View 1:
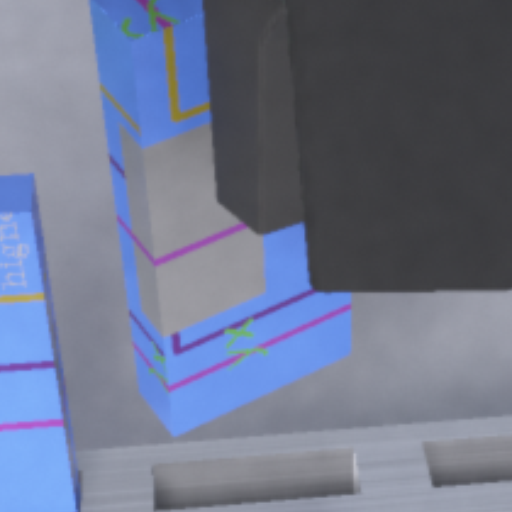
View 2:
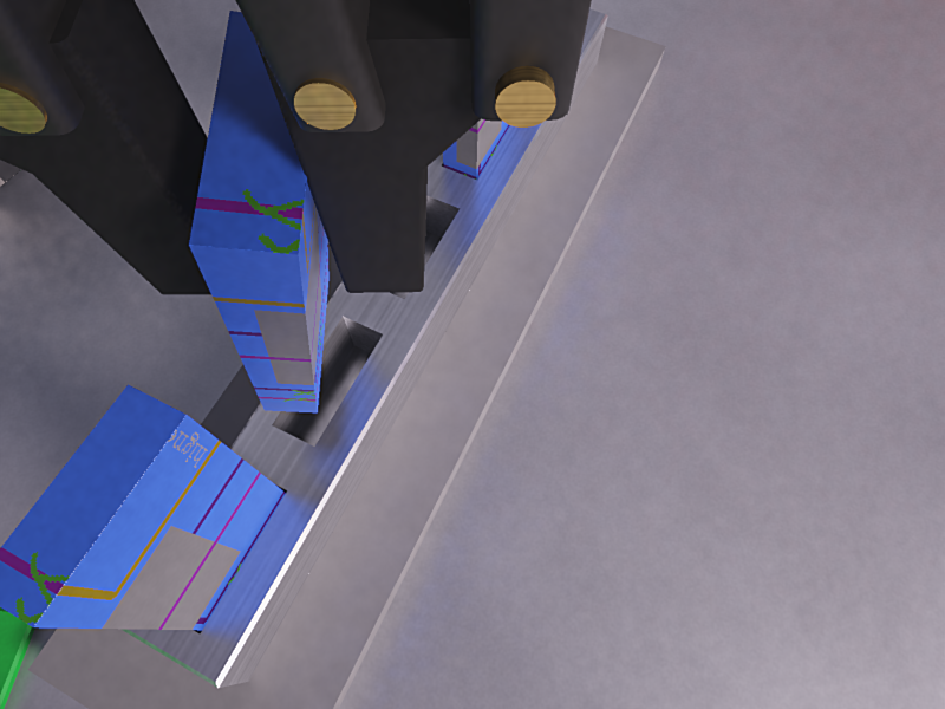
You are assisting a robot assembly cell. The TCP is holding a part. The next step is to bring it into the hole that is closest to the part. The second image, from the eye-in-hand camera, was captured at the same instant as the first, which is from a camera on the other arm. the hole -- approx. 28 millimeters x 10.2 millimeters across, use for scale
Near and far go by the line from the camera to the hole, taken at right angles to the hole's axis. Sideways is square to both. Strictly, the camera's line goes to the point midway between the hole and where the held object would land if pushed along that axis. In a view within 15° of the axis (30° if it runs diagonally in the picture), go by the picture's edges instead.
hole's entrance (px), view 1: (255, 478)
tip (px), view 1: (246, 372)
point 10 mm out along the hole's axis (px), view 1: (252, 420)
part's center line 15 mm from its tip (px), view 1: (241, 292)
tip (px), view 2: (298, 341)
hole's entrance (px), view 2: (329, 378)
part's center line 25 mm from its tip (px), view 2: (288, 285)
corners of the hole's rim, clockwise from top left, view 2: (342, 316), (383, 334), (314, 446), (271, 425)
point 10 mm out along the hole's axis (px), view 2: (319, 359)
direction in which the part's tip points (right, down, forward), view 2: [-0.20, 0.34, 0.92]
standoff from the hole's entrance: 16 mm
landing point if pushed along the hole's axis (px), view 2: (316, 373)
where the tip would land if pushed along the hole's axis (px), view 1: (252, 465)

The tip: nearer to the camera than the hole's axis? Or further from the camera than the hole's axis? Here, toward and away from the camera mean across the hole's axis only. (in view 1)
further

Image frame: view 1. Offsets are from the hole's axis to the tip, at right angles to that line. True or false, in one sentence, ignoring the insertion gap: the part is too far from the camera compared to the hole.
True, it is too far from the camera.

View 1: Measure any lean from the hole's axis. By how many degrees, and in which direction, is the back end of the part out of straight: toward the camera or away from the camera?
12°, toward the camera

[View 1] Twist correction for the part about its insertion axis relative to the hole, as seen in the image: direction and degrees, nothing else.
clockwise 27°
